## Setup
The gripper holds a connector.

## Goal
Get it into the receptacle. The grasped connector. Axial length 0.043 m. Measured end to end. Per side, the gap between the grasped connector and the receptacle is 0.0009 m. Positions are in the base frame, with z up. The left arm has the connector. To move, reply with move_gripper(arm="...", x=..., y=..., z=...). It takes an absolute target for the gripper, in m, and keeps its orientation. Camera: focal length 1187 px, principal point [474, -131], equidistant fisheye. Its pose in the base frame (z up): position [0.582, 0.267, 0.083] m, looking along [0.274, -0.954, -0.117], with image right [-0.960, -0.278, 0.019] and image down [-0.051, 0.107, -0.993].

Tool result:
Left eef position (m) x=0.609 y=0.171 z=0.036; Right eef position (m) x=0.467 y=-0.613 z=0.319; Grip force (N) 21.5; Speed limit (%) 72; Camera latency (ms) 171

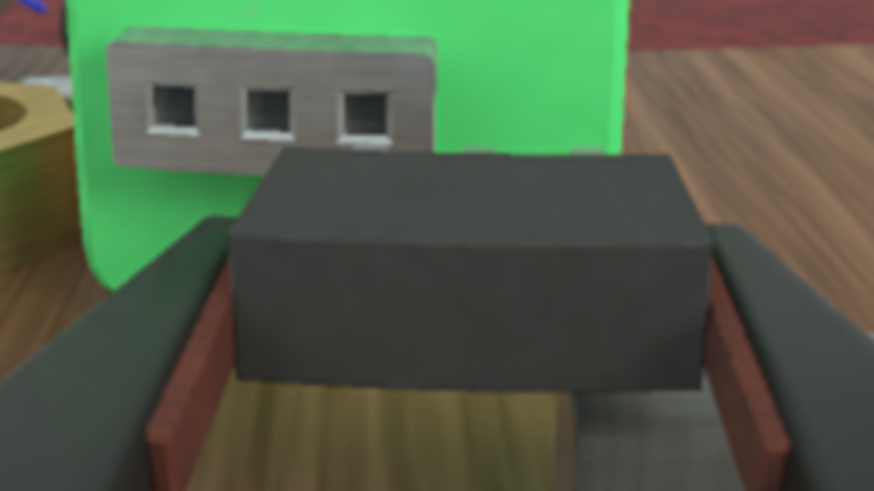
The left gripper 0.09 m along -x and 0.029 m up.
move_gripper(arm="left", x=0.519, y=0.171, z=0.065)
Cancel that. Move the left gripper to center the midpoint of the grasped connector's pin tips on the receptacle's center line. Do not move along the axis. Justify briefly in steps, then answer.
Now at x=0.609 y=0.171 z=0.036
Move by x=0.025 y=0.007 z=0.001
x: 0.609 + 0.025 = 0.634
y: 0.171 + 0.007 = 0.178
z: 0.036 + 0.001 = 0.037
Final answer: move_gripper(arm="left", x=0.634, y=0.178, z=0.037)
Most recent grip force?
21.5 N
